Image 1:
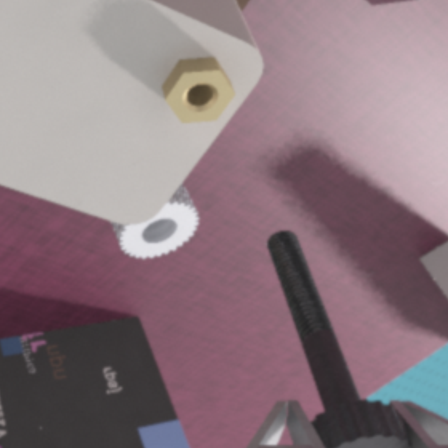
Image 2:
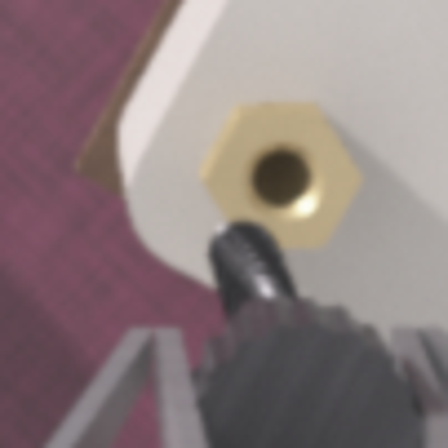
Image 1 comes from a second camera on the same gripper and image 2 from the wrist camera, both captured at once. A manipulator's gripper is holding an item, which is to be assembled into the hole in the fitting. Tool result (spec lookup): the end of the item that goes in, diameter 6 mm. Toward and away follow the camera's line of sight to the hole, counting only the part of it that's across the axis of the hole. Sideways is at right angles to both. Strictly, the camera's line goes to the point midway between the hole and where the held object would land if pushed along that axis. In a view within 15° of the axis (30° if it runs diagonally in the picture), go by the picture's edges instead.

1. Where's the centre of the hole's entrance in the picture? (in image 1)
(200, 97)
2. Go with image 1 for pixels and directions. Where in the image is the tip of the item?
(281, 240)
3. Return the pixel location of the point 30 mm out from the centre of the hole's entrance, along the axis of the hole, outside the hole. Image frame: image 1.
(228, 184)
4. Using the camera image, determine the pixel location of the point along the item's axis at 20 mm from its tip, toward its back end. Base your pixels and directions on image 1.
(313, 325)
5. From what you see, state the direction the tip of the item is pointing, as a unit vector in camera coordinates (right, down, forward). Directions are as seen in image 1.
[-0.08, -0.61, 0.79]
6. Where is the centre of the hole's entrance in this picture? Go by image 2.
(282, 180)
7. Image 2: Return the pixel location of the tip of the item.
(243, 252)
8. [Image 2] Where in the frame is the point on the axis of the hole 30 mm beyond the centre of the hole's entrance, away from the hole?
(319, 256)
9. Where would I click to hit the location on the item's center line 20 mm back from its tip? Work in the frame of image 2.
(267, 321)
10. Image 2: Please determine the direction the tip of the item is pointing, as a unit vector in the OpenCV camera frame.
[0.09, -0.12, 0.99]
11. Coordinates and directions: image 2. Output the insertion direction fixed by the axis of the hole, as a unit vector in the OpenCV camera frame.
[0.09, -0.12, 0.99]
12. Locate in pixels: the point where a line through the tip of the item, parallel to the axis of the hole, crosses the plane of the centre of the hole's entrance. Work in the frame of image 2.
(206, 147)
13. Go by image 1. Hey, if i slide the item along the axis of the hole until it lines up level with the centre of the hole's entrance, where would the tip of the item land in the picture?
(232, 108)
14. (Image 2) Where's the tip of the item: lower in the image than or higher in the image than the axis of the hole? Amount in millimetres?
3 mm higher
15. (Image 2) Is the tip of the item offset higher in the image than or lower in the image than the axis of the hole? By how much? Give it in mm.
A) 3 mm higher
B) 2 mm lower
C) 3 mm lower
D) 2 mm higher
A
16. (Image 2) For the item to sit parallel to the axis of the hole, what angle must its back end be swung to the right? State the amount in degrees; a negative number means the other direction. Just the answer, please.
0
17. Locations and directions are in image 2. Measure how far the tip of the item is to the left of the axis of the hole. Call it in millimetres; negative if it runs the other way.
8
